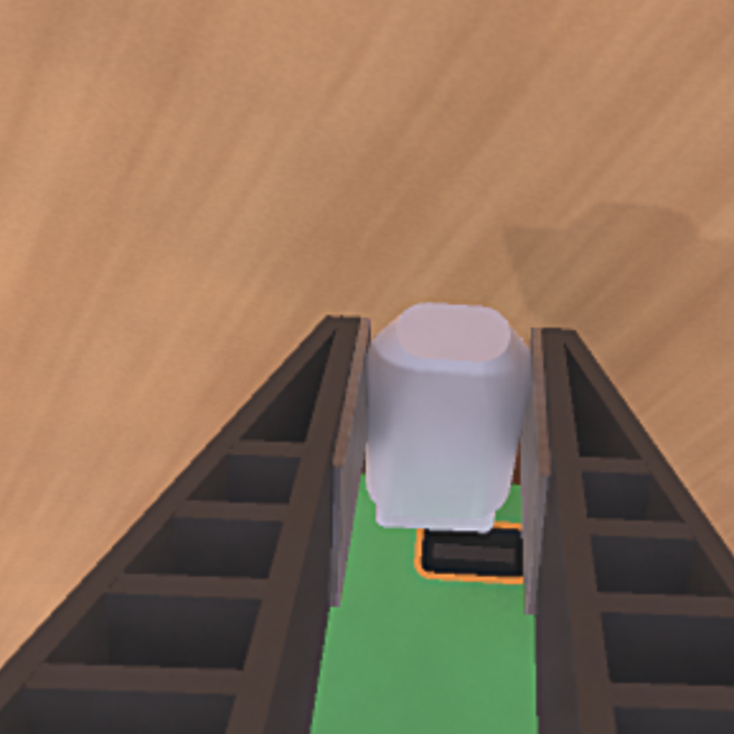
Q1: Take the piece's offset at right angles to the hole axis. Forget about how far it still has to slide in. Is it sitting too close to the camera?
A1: Yes
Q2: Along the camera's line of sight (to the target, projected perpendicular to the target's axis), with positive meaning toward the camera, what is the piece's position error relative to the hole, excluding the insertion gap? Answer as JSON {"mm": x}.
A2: {"mm": 6}
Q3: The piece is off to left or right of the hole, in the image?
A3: Left
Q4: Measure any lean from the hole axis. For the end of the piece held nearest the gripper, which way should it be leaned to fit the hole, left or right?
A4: right
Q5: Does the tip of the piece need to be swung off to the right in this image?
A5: No.
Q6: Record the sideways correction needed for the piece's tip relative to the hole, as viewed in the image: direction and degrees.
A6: Left, 1.7°
